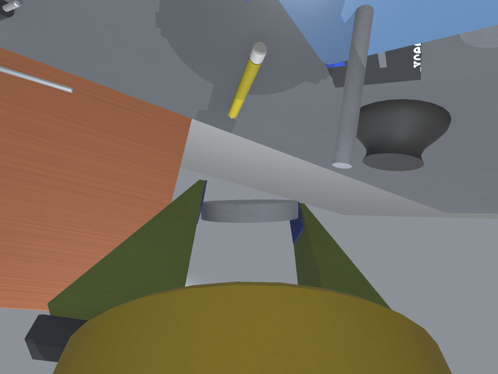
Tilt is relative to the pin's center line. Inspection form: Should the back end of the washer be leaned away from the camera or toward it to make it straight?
The back end should be leaned 11.3° toward the camera.
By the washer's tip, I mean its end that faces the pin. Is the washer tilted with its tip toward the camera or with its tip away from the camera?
It's tilted 11.3° with its tip toward the camera.
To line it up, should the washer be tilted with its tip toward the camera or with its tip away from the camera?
Tilt it 11.3° with its tip away from the camera.
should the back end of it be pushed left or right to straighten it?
left
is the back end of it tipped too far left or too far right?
right
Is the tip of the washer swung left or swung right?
It's swung left.
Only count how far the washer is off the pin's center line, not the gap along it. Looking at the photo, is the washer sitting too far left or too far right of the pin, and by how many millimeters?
Too far left, 30 mm
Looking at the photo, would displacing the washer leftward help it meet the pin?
No
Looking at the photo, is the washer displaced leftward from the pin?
Yes
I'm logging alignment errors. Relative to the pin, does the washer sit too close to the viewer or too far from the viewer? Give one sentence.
It sits too far from the viewer.
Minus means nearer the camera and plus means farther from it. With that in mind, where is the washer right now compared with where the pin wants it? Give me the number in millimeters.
+19 mm
